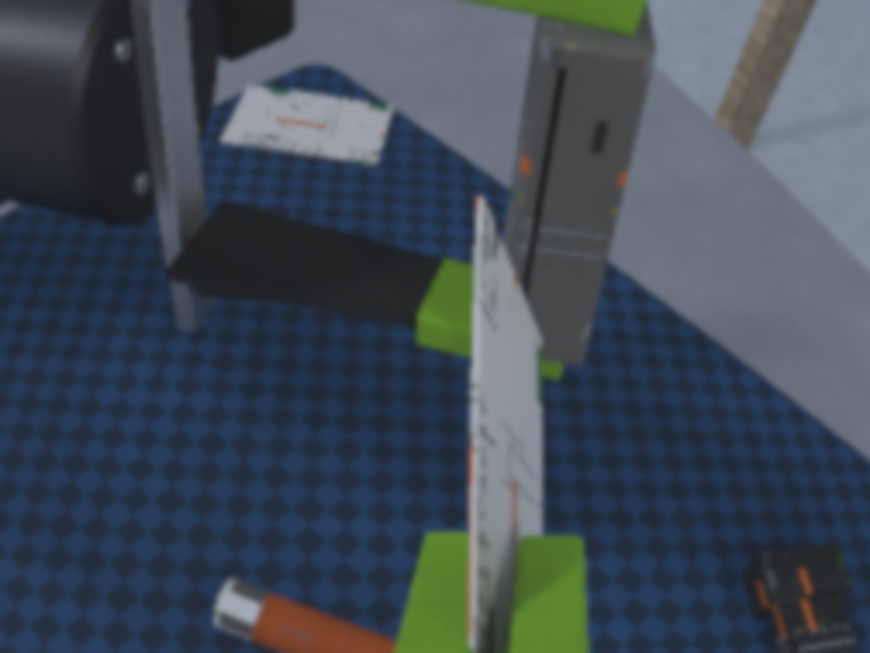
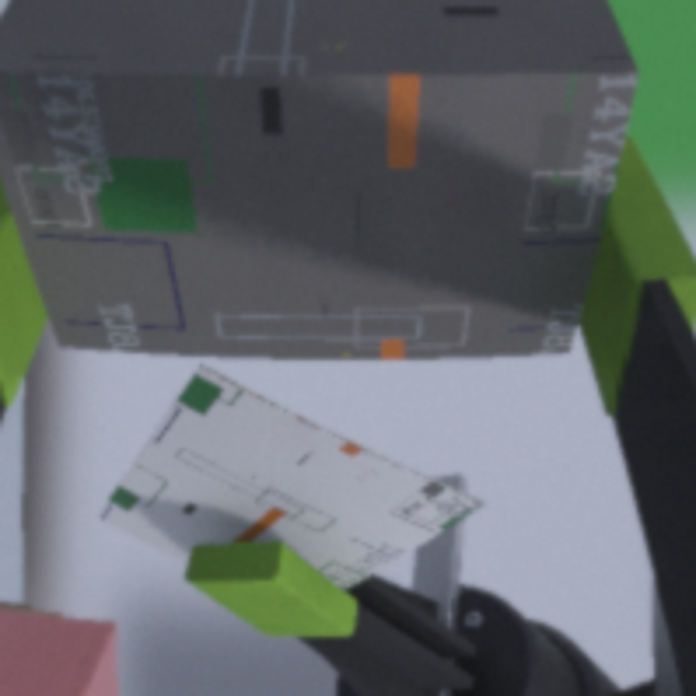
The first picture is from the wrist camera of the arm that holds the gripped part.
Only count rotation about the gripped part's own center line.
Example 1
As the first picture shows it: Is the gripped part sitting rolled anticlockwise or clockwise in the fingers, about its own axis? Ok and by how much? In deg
8° anticlockwise

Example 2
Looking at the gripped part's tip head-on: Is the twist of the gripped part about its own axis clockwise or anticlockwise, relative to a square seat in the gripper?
clockwise

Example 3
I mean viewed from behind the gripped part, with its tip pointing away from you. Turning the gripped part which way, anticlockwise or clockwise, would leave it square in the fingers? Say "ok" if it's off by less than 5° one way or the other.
clockwise

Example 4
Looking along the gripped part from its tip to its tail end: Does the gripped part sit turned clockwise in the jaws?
yes
